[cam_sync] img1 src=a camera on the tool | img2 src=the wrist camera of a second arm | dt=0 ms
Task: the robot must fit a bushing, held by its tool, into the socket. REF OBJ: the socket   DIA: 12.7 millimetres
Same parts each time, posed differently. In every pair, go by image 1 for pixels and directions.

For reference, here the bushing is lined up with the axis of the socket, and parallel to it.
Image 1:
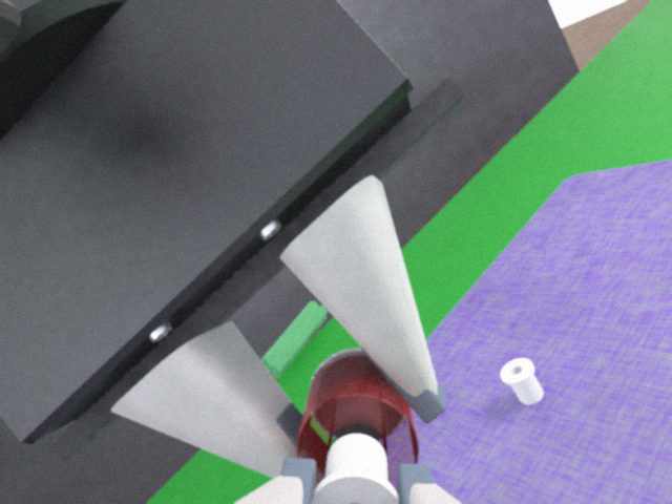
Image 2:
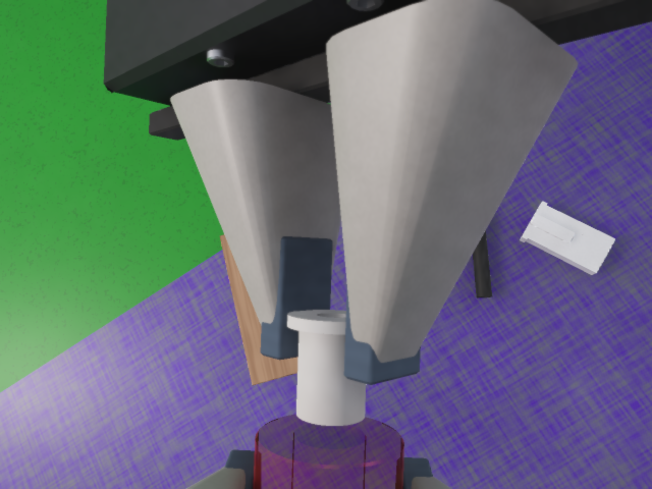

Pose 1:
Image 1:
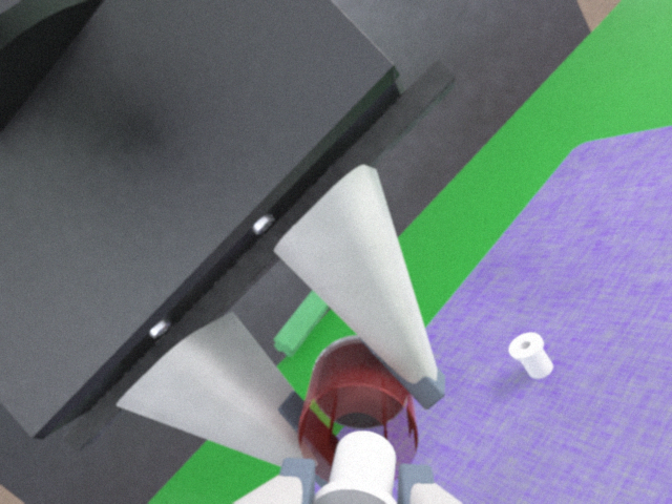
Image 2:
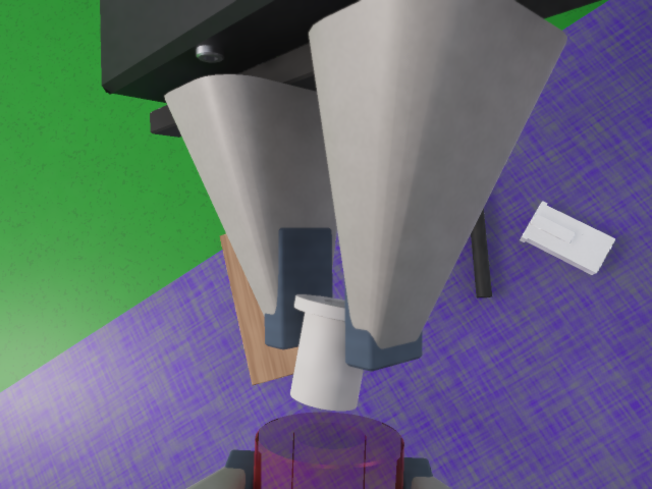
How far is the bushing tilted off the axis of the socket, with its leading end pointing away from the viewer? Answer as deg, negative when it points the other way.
-6.5

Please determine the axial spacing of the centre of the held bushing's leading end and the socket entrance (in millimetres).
5.8 mm
